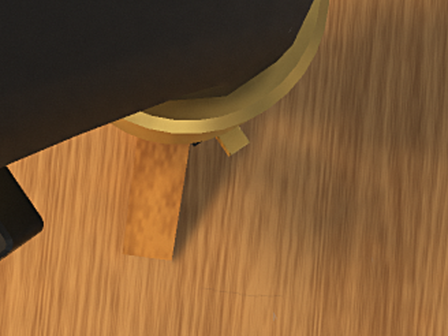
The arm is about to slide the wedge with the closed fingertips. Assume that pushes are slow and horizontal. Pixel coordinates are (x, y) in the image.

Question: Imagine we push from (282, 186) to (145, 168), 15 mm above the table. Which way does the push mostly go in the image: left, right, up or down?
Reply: left

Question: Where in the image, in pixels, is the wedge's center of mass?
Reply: (160, 159)

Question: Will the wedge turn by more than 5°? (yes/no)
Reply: yes
